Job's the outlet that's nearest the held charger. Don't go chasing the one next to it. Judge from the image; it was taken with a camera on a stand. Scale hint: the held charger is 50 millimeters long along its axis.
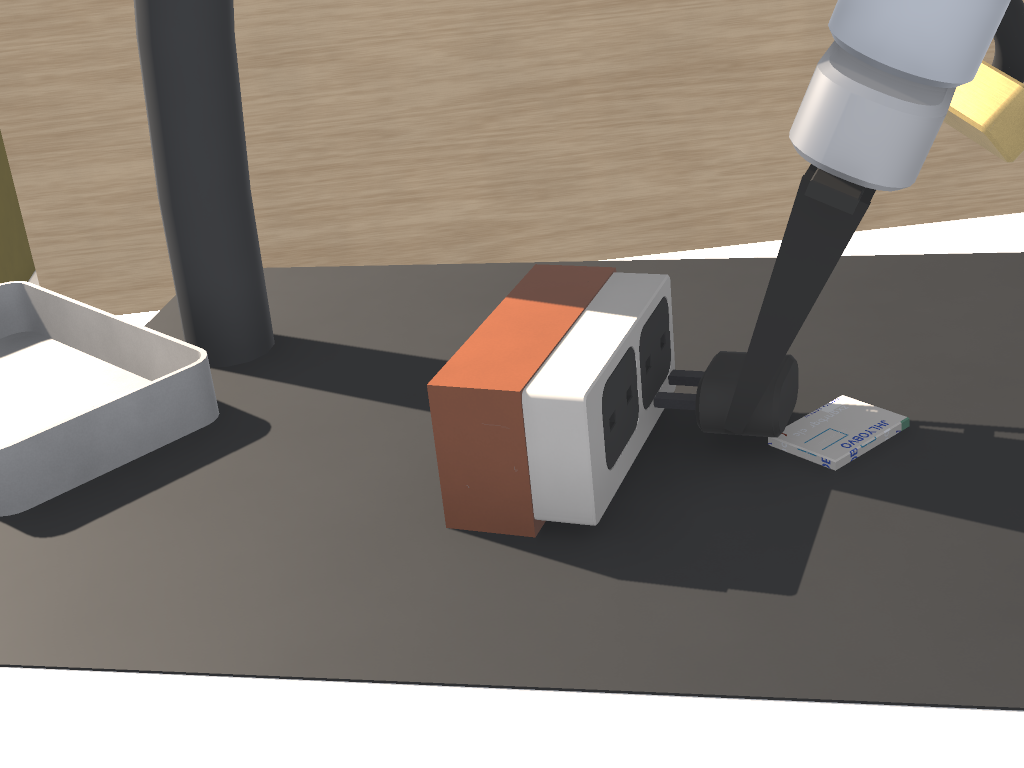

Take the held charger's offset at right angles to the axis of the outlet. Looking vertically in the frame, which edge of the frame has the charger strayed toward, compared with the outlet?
The bottom edge

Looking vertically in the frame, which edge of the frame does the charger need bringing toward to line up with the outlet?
The top edge

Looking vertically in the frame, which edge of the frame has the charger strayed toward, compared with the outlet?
The bottom edge

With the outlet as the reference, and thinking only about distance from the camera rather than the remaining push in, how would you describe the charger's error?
Further from the camera than the target
